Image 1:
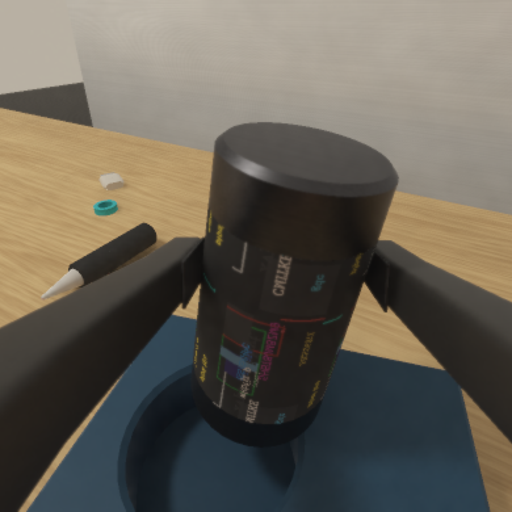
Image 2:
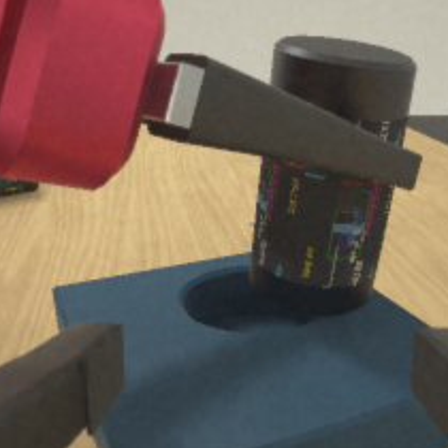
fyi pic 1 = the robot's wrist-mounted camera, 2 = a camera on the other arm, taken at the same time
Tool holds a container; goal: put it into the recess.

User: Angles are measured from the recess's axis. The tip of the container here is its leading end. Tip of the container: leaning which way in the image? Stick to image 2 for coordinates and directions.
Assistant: Left
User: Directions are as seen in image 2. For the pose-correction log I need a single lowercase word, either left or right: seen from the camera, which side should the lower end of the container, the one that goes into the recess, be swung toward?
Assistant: right
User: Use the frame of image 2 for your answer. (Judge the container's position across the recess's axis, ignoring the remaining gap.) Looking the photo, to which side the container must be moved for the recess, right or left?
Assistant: Left
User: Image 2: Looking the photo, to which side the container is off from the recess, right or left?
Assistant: Right
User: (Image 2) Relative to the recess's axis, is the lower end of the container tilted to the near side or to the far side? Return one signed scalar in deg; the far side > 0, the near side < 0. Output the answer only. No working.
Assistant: 6.3
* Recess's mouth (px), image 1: (214, 434)
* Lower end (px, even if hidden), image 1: (257, 381)
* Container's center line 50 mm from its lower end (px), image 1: (280, 273)
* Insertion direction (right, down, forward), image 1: [-0.01, 0.90, 0.44]
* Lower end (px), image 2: (310, 284)
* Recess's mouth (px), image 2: (255, 295)
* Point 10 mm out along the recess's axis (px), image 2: (254, 271)
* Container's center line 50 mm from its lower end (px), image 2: (329, 163)
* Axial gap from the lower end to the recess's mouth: 4.5 mm
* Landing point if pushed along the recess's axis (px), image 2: (309, 295)
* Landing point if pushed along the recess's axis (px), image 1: (257, 389)
